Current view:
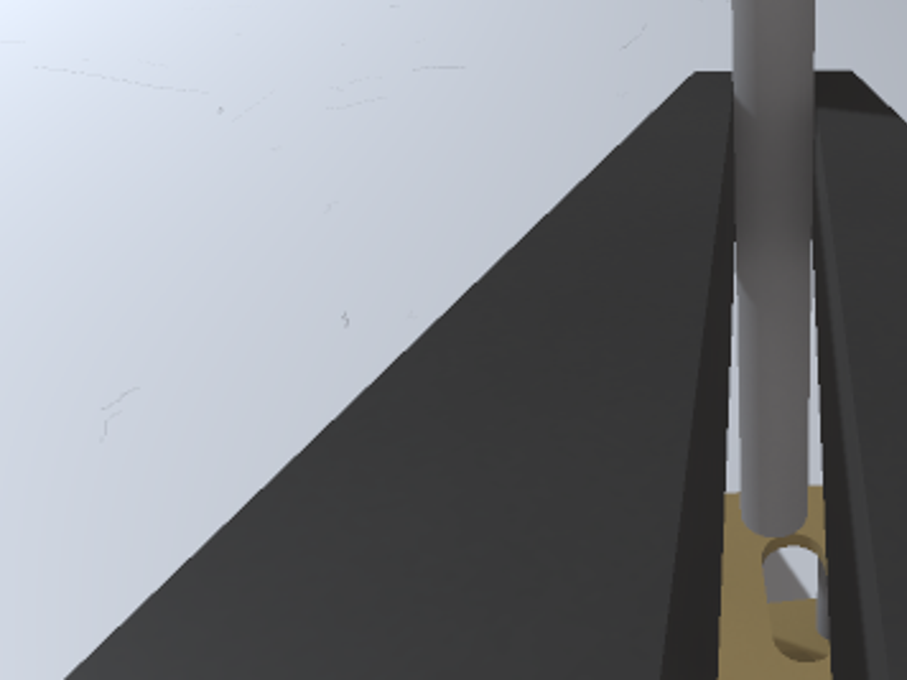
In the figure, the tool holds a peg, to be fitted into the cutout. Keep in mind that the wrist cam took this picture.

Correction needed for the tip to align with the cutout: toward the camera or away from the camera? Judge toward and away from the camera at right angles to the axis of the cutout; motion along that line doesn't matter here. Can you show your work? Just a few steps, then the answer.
Tip at (774, 476), cutout at (799, 594)
Gap along the axis ≈ 18.9 mm
Pushed straight in, it lands at (774, 582)
Its miss has a component of 11.6 px away from the camera
Scale that way ≈ 6.13 px/mm
Offset = 11.6 / 6.13 = 1.9 mm
=> toward
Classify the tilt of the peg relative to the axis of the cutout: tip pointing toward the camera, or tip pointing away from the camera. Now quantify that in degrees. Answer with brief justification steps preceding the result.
Tip at (774, 476)
50 mm back along its center line: (773, 131)
If it were straight, that would be at (773, 131)
The difference has a component of 0.0 px away from the camera
At about 4.13 px/mm, that's 0.0 / 4.13 = 0.0 mm
Its rear end leans asin(0.0 / 50) = 0° that way
=> 0°
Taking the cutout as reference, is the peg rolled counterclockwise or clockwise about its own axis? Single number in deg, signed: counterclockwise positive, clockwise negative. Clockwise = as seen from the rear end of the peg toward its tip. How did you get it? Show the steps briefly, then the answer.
Across its tip, its midline runs from (742, 476) to (806, 476)
Matched to the cutout, that would run from (742, 479) to (806, 473)
So it's rolled about 7° clockwise
=> -7
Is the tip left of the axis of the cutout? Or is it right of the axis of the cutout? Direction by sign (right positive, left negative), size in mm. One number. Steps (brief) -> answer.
Tip at (774, 476), cutout at (799, 594)
Gap along the axis ≈ 18.9 mm
Pushed straight in, it lands at (774, 582)
Its miss has a component of 25.1 px left
Scale that way ≈ 7.4 px/mm
Offset = 25.1 / 7.4 = 3.4 mm
=> -3.4
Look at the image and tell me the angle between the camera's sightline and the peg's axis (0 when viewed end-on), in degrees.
46°
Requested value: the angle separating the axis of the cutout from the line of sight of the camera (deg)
41°
